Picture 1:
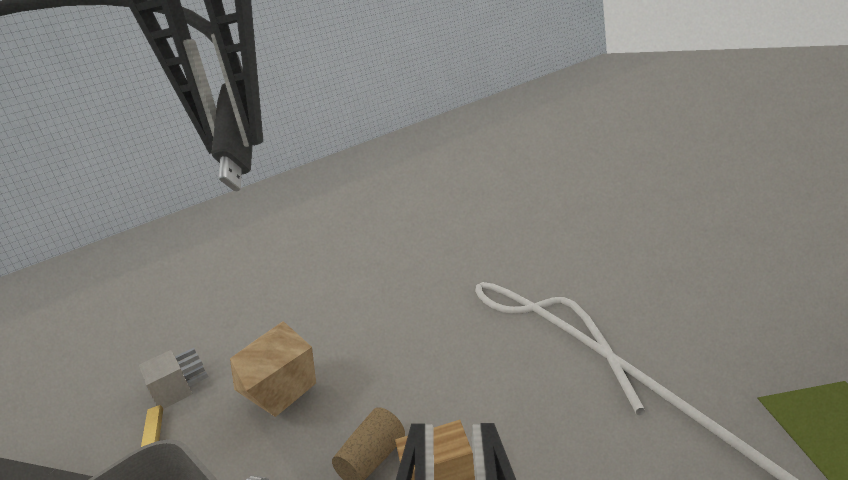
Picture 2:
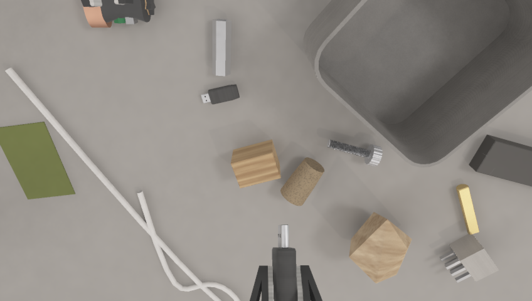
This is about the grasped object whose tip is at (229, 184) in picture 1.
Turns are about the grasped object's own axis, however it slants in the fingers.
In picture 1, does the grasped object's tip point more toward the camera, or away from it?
Toward
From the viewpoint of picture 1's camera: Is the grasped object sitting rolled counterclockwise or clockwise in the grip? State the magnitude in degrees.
Counterclockwise, 7°
